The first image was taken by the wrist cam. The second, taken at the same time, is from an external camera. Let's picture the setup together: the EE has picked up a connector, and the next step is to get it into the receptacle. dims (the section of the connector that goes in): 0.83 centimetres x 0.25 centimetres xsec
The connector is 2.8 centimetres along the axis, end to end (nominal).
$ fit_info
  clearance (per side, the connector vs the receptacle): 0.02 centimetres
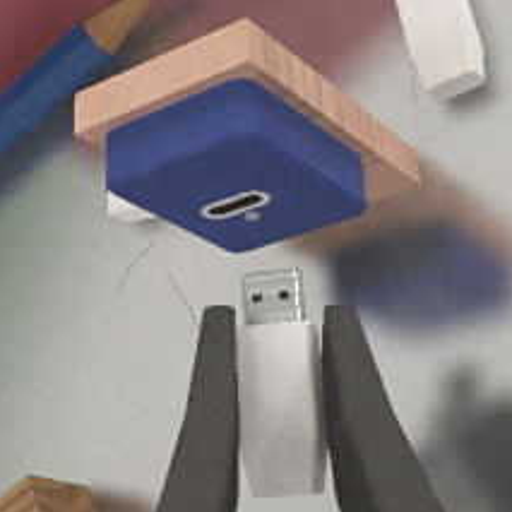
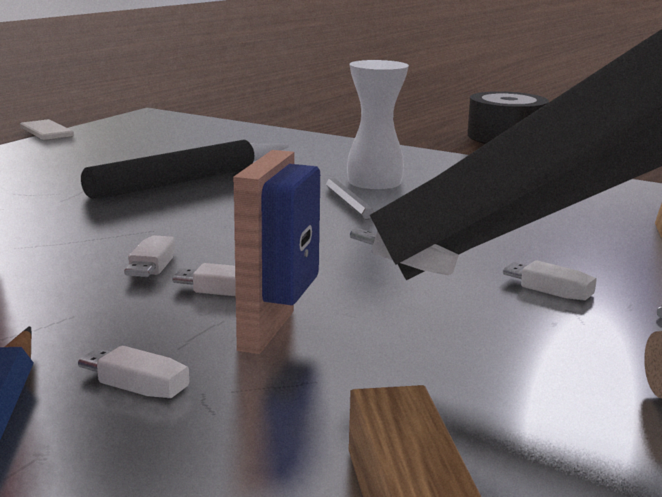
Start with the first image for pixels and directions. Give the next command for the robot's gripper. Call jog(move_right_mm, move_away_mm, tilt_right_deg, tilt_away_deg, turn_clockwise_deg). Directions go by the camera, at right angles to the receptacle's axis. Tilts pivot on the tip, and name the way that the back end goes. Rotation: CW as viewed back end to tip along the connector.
jog(-4.2, 3.7, 0, -12, -16)
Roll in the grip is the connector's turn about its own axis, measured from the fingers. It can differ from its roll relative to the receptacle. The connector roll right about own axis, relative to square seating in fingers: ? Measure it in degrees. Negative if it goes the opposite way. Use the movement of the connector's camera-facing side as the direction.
-19
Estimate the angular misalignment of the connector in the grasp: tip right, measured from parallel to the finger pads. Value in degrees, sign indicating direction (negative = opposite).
-3
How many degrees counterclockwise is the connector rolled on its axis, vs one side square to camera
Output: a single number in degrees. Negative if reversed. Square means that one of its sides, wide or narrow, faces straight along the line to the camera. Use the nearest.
16
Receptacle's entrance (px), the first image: (235, 205)
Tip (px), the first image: (271, 272)
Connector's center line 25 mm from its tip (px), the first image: (286, 472)
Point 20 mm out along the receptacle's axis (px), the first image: (244, 343)
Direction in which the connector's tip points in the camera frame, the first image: [-0.06, -0.94, 0.33]
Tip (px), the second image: (354, 233)
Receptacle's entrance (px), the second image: (305, 237)
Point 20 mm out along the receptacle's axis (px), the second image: (379, 246)
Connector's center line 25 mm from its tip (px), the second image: (443, 261)
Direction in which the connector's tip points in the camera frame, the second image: [-0.91, -0.30, 0.28]
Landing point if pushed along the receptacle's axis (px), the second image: (311, 228)
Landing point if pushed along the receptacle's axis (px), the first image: (264, 191)
